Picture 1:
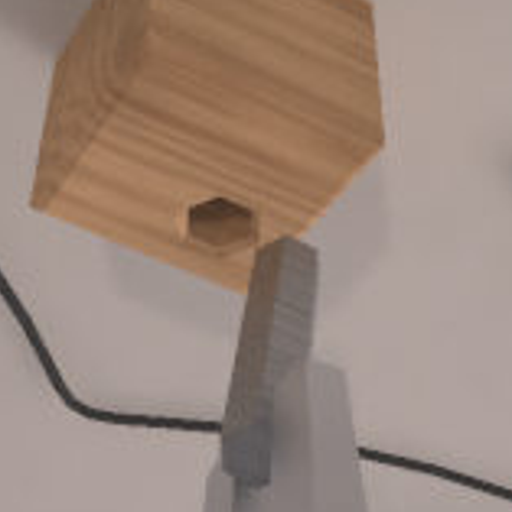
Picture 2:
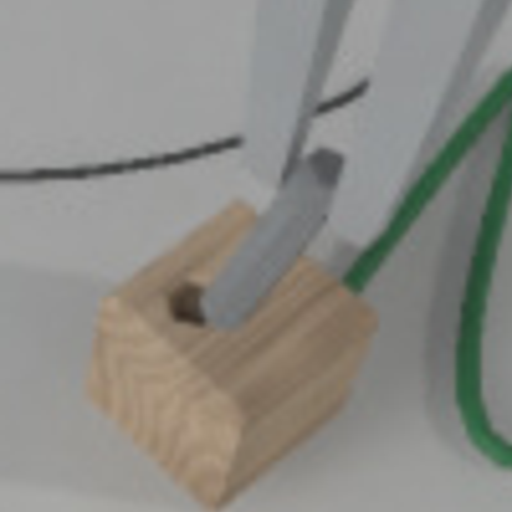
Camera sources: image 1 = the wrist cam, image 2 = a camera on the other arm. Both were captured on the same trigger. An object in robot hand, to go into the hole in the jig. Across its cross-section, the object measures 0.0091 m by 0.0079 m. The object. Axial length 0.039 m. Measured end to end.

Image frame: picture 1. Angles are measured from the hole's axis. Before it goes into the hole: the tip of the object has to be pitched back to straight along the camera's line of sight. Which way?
Toward the lens
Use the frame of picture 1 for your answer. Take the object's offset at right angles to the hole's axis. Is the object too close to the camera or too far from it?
Too close
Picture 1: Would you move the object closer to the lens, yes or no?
No
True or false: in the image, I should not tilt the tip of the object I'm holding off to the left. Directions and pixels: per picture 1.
False
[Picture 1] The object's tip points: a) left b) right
b
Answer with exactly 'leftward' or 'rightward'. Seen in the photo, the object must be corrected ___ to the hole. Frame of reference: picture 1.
leftward
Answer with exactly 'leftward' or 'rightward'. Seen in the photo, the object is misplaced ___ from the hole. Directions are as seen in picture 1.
rightward
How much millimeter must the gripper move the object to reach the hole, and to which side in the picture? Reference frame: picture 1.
9.1 mm to the left
